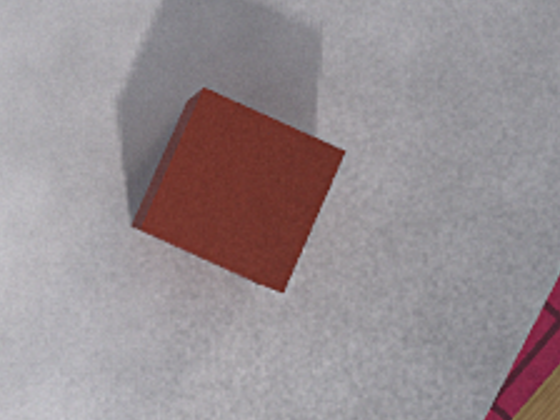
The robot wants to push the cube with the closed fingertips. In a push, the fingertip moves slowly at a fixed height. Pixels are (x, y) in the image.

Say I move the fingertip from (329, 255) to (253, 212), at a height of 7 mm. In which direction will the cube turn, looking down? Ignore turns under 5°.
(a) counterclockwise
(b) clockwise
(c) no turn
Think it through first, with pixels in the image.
In the image, it goes mostly left.
The center of mass is at (232, 190). Projected to the push's height, it's at (224, 191).
The push's line passes through the center of mass.
Pushing left, through the center of mass, slides it with almost no turn.
Answer: c
